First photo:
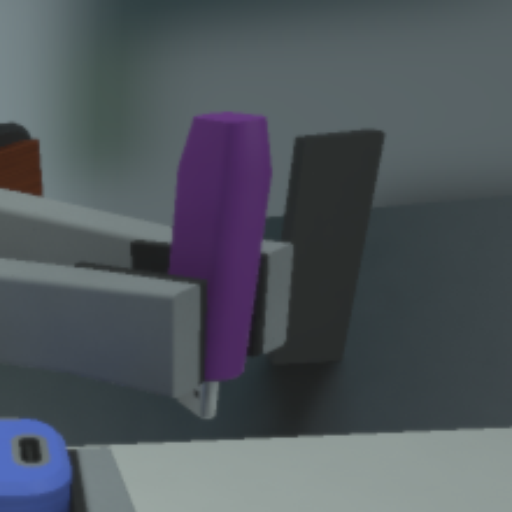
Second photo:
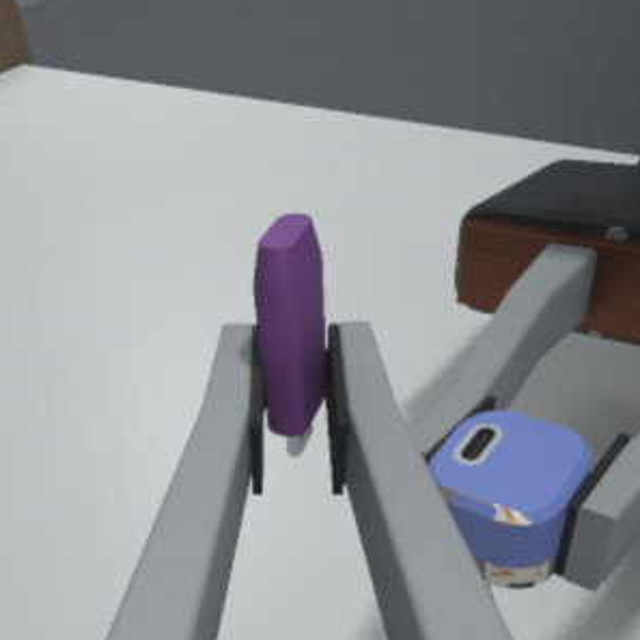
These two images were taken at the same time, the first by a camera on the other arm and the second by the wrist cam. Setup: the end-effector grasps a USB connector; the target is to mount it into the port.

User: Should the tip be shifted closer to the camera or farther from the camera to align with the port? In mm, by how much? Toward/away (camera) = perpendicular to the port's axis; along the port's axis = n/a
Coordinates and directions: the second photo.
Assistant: 2.2 mm closer
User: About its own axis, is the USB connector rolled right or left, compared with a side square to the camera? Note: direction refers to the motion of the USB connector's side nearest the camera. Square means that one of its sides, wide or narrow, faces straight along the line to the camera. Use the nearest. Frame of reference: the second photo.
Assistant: left
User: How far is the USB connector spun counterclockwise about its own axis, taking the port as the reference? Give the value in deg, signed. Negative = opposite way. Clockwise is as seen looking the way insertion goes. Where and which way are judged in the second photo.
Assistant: +15.7
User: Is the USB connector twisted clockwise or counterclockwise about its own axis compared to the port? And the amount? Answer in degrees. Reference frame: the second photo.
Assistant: 15.7° counterclockwise
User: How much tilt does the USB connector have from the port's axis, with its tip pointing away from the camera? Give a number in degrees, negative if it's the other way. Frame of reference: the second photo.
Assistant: +0.2
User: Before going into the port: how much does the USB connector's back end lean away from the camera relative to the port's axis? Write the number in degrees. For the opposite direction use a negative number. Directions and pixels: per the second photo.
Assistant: -0.2
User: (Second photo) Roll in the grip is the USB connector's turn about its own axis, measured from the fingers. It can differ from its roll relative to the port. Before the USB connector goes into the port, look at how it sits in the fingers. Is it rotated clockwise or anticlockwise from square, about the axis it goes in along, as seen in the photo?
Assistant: It's rotated clockwise from square.
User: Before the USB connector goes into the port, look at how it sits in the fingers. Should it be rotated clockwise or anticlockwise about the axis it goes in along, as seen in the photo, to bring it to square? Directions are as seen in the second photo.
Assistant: It should be rotated anticlockwise.
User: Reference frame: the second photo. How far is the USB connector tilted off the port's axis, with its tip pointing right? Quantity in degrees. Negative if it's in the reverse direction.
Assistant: -3.4
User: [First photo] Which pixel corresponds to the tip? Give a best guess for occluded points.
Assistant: [195, 408]
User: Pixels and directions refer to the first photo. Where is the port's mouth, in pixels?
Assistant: [30, 450]
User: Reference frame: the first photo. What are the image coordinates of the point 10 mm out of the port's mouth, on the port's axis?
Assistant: [33, 381]
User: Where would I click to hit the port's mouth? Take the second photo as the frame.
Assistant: [478, 443]
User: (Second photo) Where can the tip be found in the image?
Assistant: [300, 442]
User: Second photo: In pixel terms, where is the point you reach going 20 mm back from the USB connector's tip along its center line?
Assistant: [293, 344]
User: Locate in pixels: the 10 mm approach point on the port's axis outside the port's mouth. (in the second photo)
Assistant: [480, 394]
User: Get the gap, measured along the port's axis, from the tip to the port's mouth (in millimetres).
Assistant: 0.2
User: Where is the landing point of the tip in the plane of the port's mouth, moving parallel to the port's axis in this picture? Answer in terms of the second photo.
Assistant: [300, 443]
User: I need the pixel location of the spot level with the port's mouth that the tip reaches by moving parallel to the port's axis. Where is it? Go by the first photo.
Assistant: [195, 410]
